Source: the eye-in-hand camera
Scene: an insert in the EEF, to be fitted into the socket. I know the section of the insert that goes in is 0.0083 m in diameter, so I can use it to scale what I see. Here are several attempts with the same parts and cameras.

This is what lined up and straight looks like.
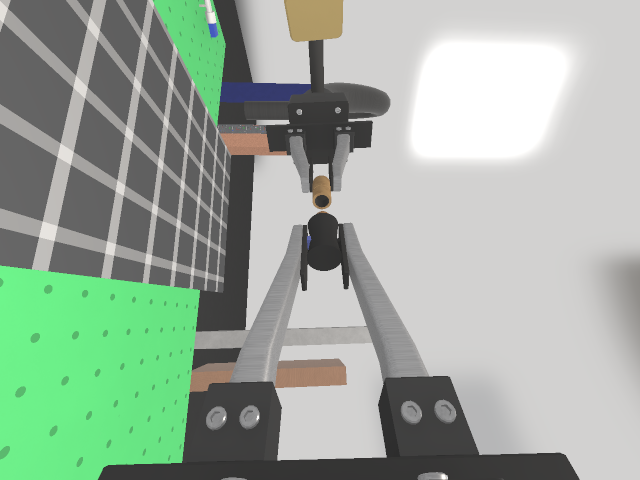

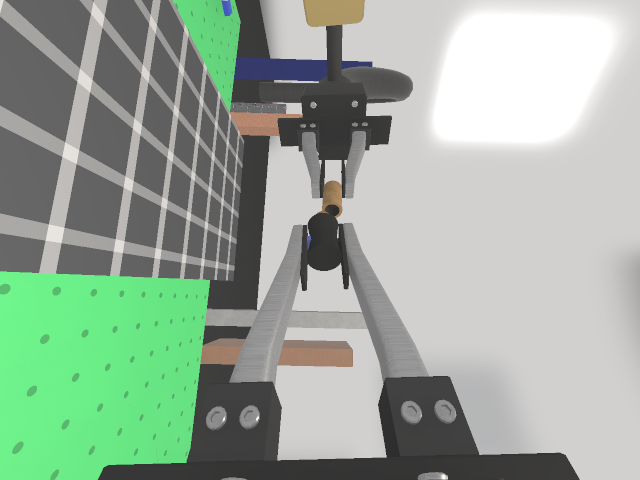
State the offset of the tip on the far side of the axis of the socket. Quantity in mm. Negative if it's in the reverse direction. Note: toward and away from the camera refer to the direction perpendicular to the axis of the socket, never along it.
0.3

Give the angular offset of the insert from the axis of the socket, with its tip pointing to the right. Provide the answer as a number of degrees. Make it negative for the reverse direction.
-4

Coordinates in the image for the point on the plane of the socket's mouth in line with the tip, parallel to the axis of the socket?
(323, 210)

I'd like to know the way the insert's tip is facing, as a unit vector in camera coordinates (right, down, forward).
[-0.01, -0.63, 0.77]

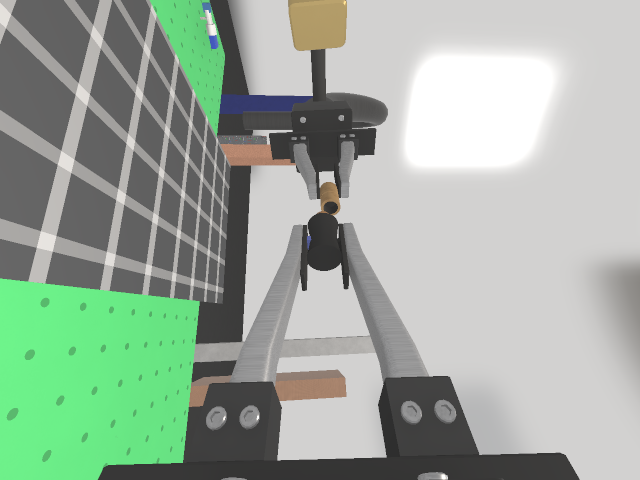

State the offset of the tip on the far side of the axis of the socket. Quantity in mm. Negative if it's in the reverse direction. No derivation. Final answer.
-1.2

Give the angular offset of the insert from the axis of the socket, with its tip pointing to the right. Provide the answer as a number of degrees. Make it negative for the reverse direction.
1

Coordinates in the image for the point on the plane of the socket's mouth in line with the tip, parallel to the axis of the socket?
(321, 206)

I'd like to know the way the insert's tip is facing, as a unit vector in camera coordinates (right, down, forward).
[-0.01, -0.63, 0.77]

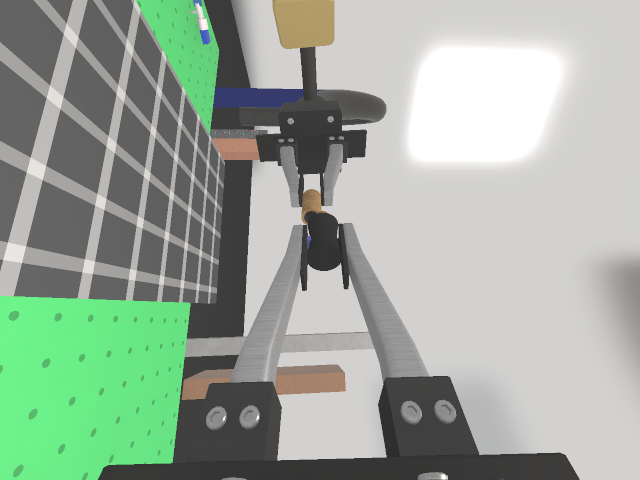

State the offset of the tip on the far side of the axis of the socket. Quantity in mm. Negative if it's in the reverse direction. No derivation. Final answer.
-2.0

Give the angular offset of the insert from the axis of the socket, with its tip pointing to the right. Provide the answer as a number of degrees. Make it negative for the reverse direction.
0

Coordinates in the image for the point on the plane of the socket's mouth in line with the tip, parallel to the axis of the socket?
(322, 214)

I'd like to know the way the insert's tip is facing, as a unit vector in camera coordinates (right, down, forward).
[-0.01, -0.63, 0.77]

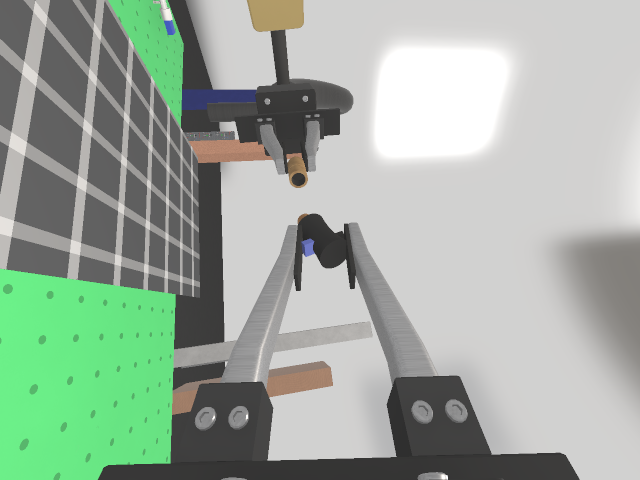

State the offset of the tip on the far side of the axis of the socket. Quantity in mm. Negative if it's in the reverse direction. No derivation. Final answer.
9.8

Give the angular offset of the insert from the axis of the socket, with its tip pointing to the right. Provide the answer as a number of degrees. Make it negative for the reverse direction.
-21

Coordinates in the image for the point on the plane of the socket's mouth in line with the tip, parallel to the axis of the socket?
(299, 193)

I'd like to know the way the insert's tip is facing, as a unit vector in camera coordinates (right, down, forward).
[-0.48, -0.53, 0.70]

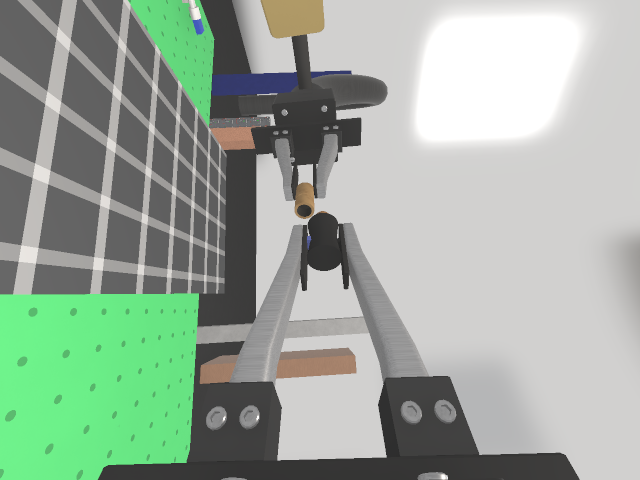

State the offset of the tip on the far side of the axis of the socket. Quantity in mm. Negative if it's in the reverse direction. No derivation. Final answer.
-2.0

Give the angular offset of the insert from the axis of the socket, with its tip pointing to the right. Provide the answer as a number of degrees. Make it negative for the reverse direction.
0

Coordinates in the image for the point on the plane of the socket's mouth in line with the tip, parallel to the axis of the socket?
(322, 208)

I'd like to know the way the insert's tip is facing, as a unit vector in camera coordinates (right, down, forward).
[-0.01, -0.63, 0.77]

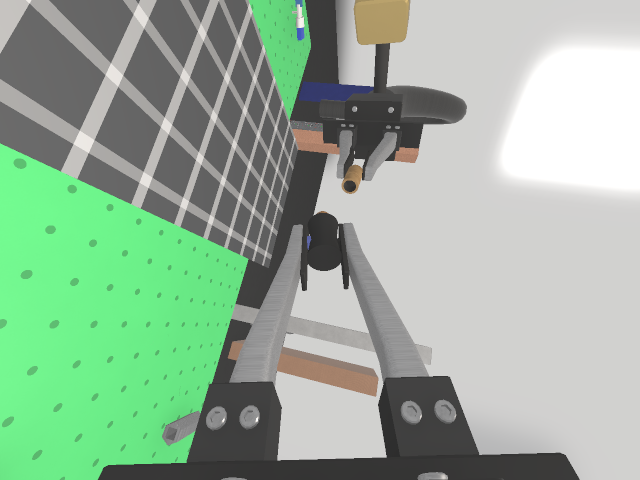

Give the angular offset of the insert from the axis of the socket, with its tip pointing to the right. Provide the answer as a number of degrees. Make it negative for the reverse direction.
-16

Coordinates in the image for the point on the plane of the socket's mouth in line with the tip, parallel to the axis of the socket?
(339, 182)

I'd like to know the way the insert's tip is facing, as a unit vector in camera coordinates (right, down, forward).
[-0.01, -0.63, 0.77]
